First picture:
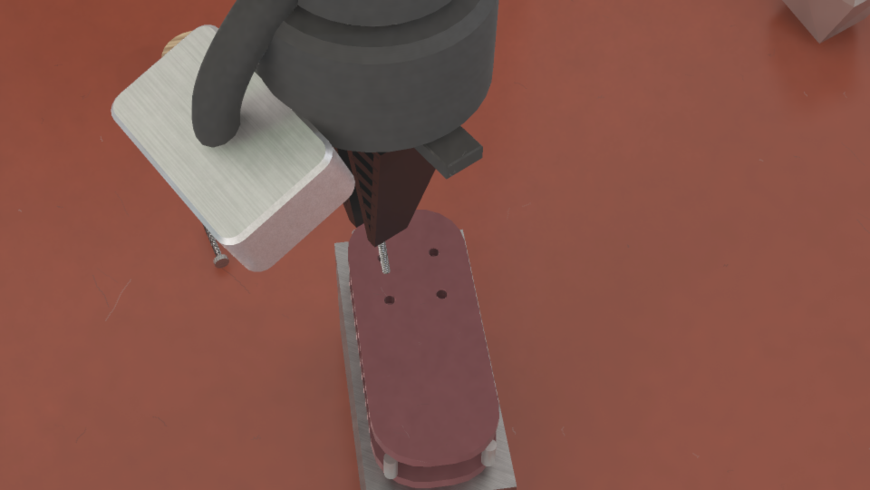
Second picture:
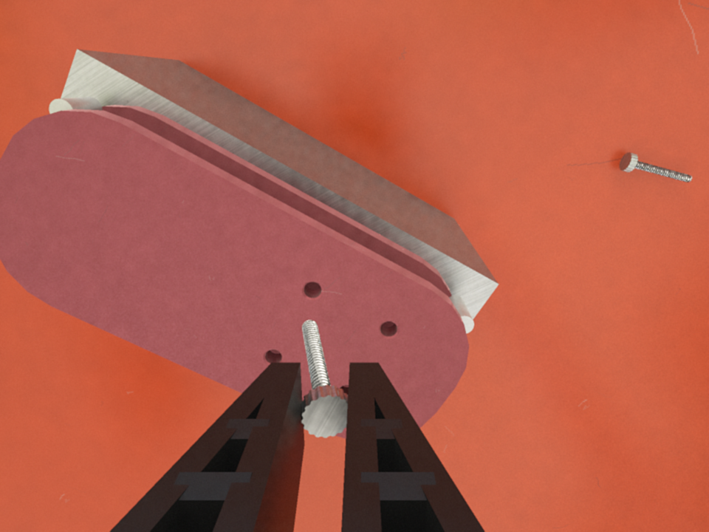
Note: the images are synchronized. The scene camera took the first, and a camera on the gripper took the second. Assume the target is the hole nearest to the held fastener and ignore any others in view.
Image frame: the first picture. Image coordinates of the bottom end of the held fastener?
(386,271)
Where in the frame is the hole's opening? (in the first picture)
(389,299)
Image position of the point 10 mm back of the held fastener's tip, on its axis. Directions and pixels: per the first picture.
(383,252)
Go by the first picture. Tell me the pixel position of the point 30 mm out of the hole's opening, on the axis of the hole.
(389,252)
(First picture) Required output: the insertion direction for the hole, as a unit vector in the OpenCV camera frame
[-0.03, 0.60, 0.80]
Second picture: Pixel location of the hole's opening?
(312,290)
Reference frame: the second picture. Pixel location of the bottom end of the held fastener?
(309,326)
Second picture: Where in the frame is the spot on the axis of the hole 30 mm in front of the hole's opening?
(295,364)
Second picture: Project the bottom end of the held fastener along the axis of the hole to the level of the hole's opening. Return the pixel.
(317,288)
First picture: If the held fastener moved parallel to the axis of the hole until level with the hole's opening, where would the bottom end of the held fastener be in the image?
(386,298)
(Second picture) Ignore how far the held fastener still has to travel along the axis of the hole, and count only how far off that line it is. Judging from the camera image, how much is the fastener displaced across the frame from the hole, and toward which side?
1.0 mm toward the right
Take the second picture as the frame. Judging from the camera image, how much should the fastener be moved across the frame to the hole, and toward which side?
1.0 mm toward the left
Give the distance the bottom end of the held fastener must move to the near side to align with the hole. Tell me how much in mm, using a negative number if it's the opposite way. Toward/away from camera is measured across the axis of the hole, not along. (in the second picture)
-0.7
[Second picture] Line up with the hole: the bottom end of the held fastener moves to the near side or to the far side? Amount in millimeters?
Far side, 0.7 mm
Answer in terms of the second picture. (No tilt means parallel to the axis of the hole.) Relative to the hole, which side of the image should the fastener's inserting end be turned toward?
Right
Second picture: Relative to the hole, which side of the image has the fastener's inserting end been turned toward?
Left
